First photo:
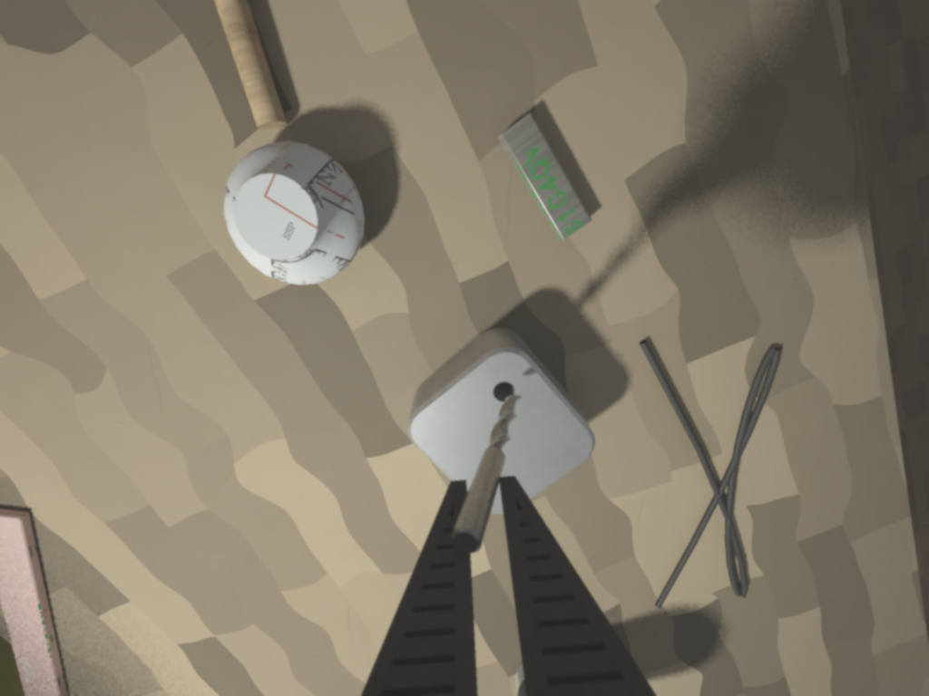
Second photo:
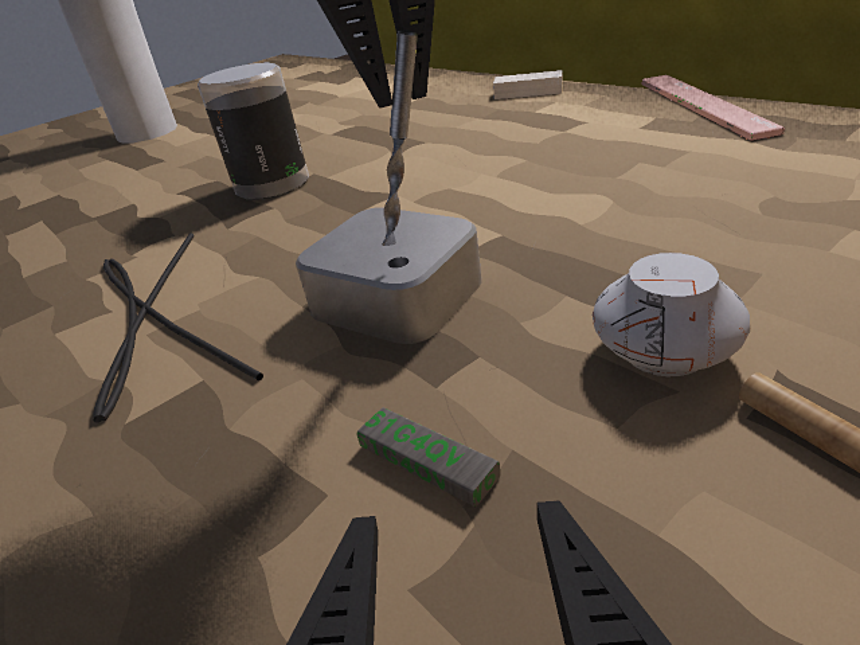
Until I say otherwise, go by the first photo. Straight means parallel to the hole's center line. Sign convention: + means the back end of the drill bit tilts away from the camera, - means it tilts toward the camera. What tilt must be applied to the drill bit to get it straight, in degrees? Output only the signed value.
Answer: +6

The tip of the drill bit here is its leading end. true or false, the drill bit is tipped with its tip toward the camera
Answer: false

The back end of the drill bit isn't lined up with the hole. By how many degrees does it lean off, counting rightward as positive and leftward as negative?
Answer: -14°

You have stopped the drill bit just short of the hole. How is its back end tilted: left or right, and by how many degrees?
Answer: Left, 14°

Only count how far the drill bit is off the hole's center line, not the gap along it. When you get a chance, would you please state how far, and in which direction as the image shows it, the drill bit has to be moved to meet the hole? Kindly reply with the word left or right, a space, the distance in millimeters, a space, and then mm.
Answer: left 3 mm

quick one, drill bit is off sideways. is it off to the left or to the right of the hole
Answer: to the right

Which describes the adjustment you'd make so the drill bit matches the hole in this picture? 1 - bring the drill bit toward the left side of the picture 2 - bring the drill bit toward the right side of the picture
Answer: 1

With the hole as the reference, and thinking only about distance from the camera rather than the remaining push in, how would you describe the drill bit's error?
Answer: Closer to the camera than the target
